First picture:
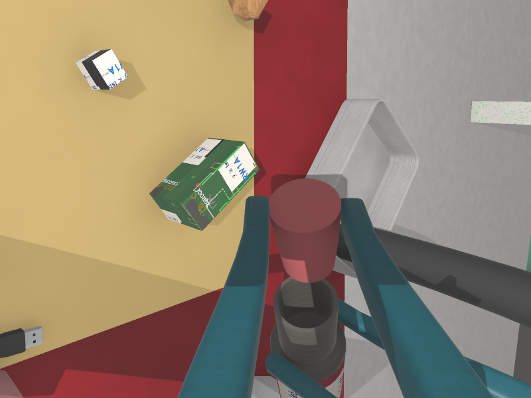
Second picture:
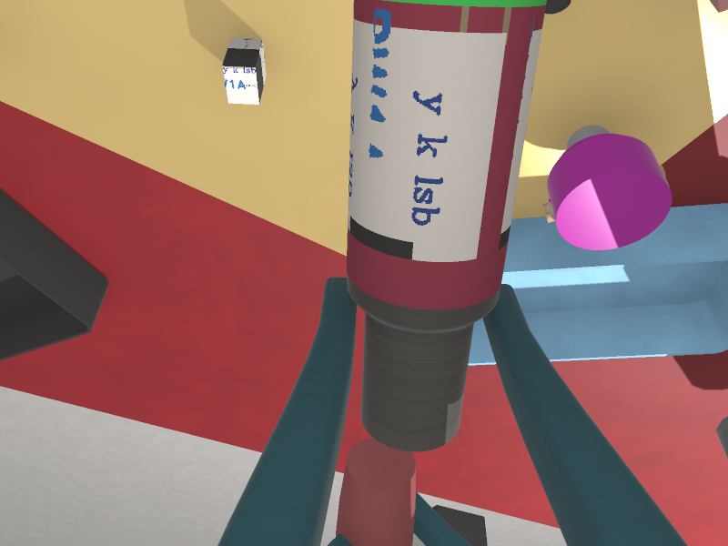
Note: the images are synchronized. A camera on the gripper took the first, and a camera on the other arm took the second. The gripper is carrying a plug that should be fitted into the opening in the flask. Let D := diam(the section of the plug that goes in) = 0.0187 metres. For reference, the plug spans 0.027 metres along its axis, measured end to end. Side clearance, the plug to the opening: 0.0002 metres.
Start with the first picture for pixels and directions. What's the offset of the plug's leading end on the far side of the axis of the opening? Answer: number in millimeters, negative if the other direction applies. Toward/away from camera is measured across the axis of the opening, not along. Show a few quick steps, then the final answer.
The first picture: leading end at (308, 260), opening at (305, 301)
The second picture: leading end at (381, 462), opening at (410, 416)
Let g be the gap along the axis, d the offset away from the first picture's camera, and s the offset to the right in the first picture
s ≈ 1.5 mm
In the first picture it looks 12.5 mm out along the axis: 0.46 g + 0.89 d - 0.01 s = 12.5
In the second picture it looks 11.2 mm out along the axis: 0.76 g - 0.33 d + 0.56 s = 11.2
Solving: g = 16.1 mm, d = 5.7 mm
Final answer: 5.7
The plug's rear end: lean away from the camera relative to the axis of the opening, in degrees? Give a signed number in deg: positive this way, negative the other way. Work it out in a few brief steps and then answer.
If it were straight, the plug would be seen about 32° from end-on
It's seen about 35° from end-on
Its rear end leans 35 - 32 = 3° away from the camera, so its leading end points toward the camera
Final answer: 3
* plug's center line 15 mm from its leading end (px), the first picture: (306, 230)
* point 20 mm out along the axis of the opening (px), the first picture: (304, 269)
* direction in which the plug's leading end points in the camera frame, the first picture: [0.12, 0.67, 0.73]
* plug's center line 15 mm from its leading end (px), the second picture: (377, 505)
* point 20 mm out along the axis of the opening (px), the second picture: (403, 482)
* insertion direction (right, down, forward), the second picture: [0.04, -0.89, -0.46]
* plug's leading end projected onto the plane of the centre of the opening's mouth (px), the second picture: (384, 408)
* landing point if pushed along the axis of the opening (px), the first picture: (309, 285)
